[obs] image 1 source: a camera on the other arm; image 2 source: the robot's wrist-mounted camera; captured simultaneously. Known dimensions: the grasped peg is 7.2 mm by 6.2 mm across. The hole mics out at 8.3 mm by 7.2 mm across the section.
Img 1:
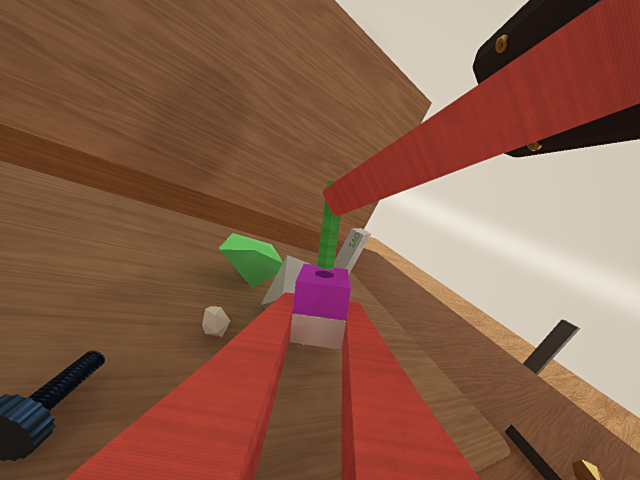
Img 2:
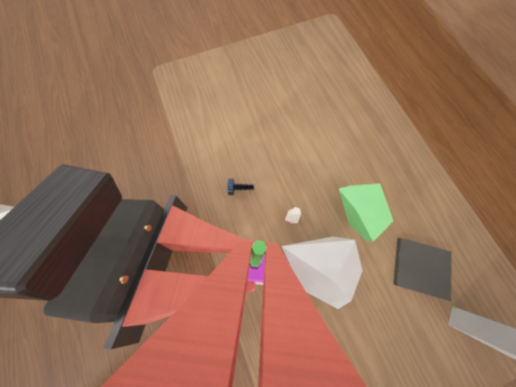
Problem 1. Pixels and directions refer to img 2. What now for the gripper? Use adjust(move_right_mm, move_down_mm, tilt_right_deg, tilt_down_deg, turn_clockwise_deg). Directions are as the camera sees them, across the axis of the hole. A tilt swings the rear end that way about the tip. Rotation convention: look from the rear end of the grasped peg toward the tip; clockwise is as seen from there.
adjust(0.0, 0.1, 0, 0, 0)
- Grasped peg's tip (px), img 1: (325, 266)
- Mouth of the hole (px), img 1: (324, 274)
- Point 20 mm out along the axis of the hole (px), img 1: (331, 223)
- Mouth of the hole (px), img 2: (254, 262)
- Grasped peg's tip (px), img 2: (255, 261)
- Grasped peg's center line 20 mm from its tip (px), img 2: (257, 253)
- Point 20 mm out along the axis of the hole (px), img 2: (257, 255)
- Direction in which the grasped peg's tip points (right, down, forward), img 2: [-0.08, 0.53, 0.84]
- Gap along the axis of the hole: 3.0 mm
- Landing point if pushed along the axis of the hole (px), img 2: (254, 262)
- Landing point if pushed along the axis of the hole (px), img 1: (324, 274)
